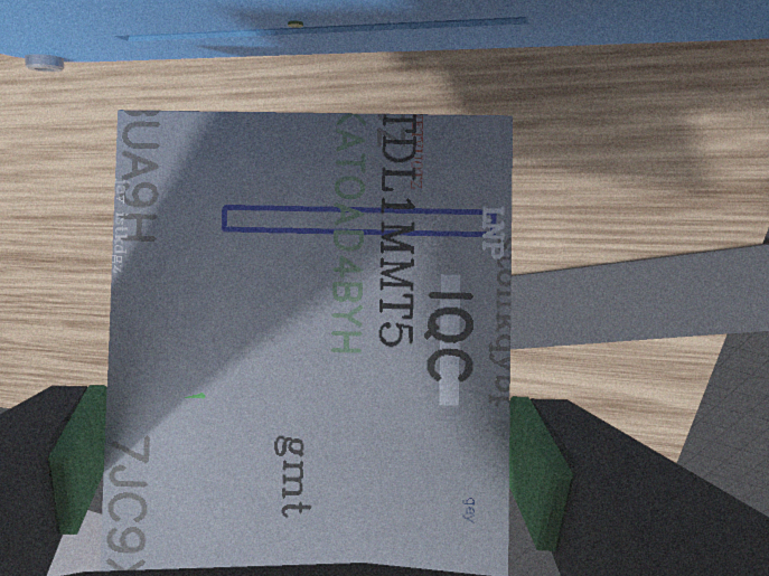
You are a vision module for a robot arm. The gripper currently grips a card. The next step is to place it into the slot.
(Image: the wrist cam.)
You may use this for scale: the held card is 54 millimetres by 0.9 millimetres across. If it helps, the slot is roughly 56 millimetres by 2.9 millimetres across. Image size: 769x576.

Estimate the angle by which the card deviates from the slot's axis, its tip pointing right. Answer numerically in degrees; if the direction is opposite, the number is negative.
-1

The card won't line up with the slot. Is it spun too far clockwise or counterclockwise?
It's spun 17° too far clockwise.

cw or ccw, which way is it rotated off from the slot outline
cw

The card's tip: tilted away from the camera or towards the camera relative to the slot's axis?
away

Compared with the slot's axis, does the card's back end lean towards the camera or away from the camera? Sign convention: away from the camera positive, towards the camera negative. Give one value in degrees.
-15

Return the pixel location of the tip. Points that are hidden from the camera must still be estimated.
(313, 113)

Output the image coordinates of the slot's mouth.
(306, 30)

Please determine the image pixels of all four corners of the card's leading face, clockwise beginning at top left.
(127, 109), (502, 114), (500, 117), (129, 111)

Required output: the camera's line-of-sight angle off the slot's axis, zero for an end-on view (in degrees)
79 deg

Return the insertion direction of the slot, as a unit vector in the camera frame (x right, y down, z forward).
[0.03, -0.98, -0.21]

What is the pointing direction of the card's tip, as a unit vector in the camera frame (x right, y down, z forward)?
[0.03, -1.00, 0.05]

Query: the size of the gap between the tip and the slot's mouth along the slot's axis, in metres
0.0107 m

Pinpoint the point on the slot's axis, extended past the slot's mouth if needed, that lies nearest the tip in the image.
(303, 113)

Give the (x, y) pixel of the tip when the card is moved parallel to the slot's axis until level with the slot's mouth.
(316, 29)
